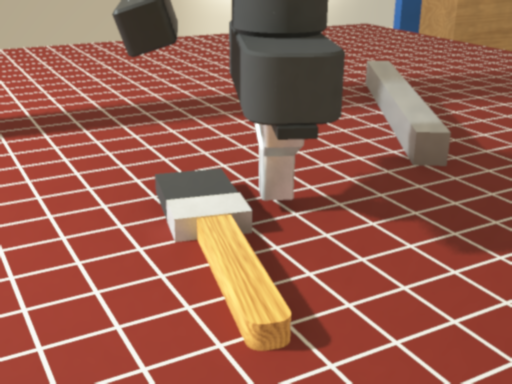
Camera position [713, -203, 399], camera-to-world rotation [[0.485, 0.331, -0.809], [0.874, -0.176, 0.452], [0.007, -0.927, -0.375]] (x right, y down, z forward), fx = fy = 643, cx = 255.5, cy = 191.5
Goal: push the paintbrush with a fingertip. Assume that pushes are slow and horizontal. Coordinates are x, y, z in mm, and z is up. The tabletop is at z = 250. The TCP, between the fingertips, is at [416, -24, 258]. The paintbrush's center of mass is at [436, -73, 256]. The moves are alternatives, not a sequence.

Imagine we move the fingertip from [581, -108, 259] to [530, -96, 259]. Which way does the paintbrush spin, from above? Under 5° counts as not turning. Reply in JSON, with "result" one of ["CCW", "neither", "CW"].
{"result": "neither"}

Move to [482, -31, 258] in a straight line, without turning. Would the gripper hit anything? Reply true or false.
false

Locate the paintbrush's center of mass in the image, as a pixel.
[214, 226]

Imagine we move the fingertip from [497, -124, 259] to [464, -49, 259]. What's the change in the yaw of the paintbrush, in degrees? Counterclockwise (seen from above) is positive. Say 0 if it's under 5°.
35

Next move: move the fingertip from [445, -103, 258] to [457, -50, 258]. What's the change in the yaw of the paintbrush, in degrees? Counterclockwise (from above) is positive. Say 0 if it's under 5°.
30

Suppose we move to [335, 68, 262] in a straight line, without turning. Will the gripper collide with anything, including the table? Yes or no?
No

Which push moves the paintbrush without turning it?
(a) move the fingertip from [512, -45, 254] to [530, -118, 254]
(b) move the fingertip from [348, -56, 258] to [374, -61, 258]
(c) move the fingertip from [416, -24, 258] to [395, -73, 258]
(b)

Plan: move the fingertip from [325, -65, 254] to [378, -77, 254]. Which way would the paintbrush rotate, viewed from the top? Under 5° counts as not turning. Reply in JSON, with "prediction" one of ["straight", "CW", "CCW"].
{"prediction": "straight"}

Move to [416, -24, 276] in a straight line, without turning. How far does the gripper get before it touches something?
All the way

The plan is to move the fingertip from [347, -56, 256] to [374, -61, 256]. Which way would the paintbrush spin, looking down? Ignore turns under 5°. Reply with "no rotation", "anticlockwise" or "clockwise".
no rotation
